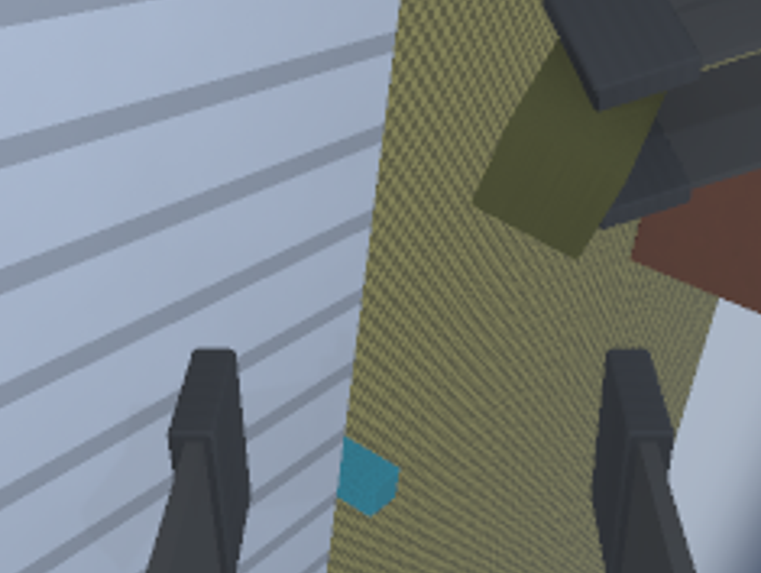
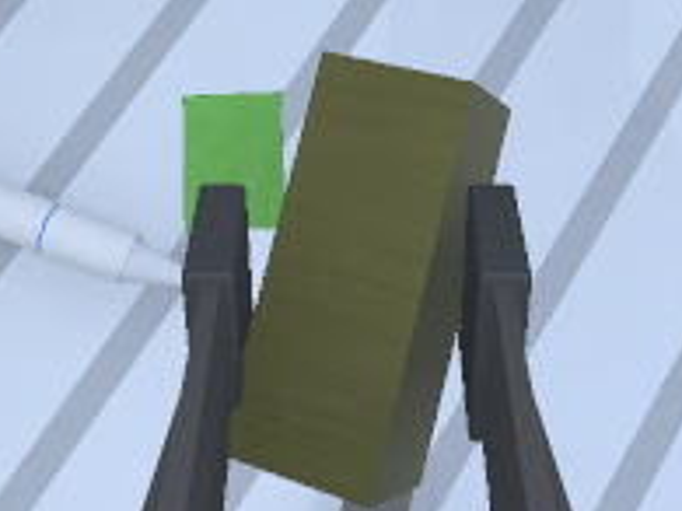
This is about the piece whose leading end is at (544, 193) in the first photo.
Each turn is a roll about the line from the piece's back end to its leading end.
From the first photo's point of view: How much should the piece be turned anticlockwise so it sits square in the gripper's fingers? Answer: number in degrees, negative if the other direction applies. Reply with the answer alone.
20.5

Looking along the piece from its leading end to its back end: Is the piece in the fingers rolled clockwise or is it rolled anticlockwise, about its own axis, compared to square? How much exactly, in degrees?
20.5 deg clockwise

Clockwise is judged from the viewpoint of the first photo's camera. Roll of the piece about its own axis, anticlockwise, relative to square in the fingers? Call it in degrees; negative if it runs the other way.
-20.5
